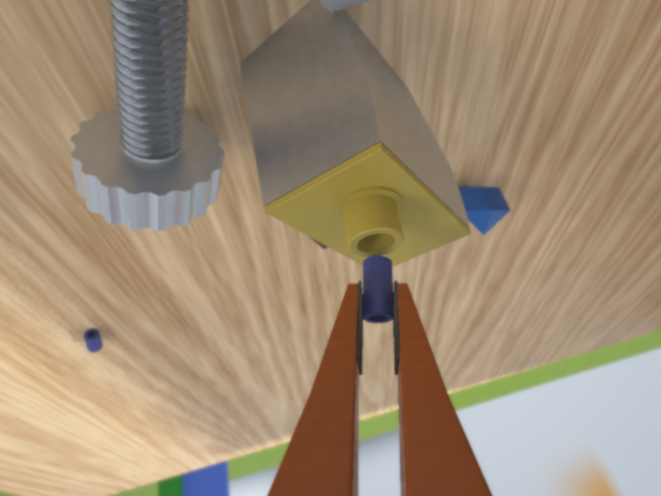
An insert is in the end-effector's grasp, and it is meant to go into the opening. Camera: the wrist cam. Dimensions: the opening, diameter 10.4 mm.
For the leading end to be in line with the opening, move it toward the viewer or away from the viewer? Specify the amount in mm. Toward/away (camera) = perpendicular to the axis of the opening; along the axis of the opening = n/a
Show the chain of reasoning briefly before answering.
Leading end at (377, 262), opening at (376, 243)
Gap along the axis ≈ 2.3 mm
Pushed straight in, it lands at (376, 255)
Its miss has a component of 11.6 px away from the viewer
Scale that way ≈ 1.71 px/mm
Offset = 11.6 / 1.71 = 6.8 mm
Answer: 6.8 mm toward

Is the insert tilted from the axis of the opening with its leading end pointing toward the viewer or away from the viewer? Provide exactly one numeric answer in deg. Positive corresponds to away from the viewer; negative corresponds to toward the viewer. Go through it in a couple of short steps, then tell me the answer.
Leading end at (377, 262)
10 mm back along its center line: (377, 295)
If it were straight, that would be at (383, 295)
The difference has a component of 0.2 px toward the viewer
At about 1.45 px/mm, that's 0.2 / 1.45 = 0.1 mm
Its rear end leans asin(0.1 / 10) = 1° that way, so its leading end points away from the viewer
Answer: +1

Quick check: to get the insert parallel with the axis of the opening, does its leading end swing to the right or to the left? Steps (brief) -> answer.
Leading end at (377, 262)
10 mm back along its center line: (377, 295)
If it were straight, that would be at (383, 295)
The difference has a component of 5.3 px to the left
At about 3.71 px/mm, that's 5.3 / 3.71 = 1.4 mm
Its rear end leans asin(1.4 / 10) = 8° that way, so its leading end points to the right
Answer: Left
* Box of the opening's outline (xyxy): [357, 233, 395, 253]
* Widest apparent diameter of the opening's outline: 38 px
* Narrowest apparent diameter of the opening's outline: 19 px
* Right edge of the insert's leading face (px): (392, 262)
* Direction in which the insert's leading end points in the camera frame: [-0.01, -0.83, 0.55]
